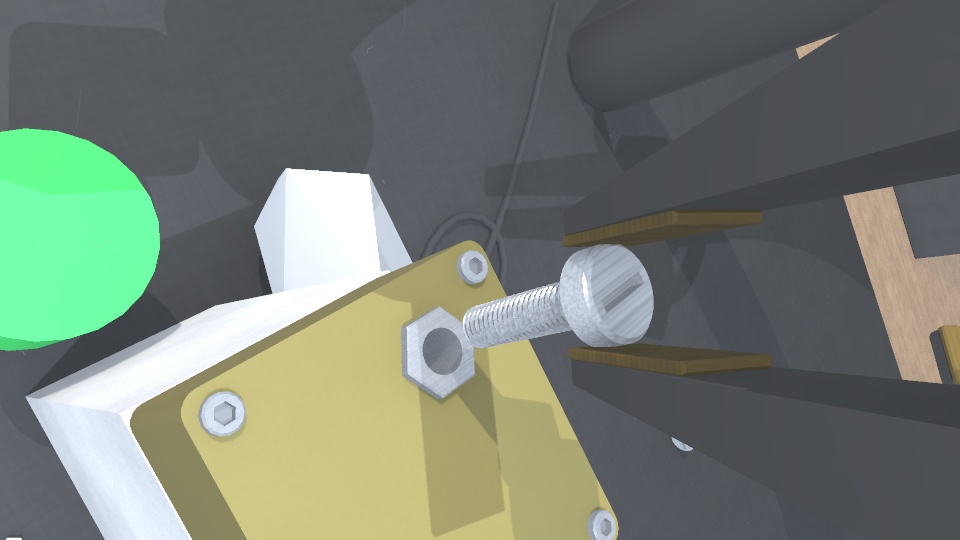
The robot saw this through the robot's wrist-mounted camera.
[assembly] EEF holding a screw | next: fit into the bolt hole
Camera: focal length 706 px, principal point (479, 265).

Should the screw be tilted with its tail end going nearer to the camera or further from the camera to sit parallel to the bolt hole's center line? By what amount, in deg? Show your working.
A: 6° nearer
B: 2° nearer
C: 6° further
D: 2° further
Tip at (478, 327)
30 mm back along its center line: (601, 296)
If it were straight, that would be at (597, 297)
The difference has a component of 4.6 px further from the camera
At about 4.6 px/mm, that's 4.6 / 4.6 = 1.0 mm
Its tail end leans asin(1.0 / 30) = 2° that way, so its tip points nearer to the camera
So: B

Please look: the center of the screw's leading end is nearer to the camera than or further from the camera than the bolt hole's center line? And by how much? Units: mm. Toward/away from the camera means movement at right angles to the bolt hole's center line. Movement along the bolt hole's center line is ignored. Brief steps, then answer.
Tip at (478, 327), bolt hole at (442, 351)
Gap along the axis ≈ 11.1 mm
Pushed straight in, it lands at (444, 335)
Its miss has a component of 5.3 px further from the camera
Scale that way ≈ 4.29 px/mm
Offset = 5.3 / 4.29 = 1.2 mm
So: Further, 1.2 mm

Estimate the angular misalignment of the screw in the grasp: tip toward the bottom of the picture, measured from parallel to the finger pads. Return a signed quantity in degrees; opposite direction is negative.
9

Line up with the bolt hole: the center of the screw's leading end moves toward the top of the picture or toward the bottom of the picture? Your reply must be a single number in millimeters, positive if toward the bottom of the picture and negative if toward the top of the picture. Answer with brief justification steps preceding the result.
Tip at (478, 327), bolt hole at (442, 351)
Gap along the axis ≈ 11.1 mm
Pushed straight in, it lands at (444, 335)
Its miss has a component of 14.6 px toward the top of the picture
Scale that way ≈ 5.21 px/mm
Offset = 14.6 / 5.21 = 2.8 mm
So: 2.8

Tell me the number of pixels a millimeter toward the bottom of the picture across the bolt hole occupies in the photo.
5.2

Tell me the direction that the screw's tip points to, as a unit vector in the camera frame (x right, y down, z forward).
[-0.62, 0.22, 0.76]

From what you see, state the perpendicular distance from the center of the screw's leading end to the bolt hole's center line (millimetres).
3.1 mm
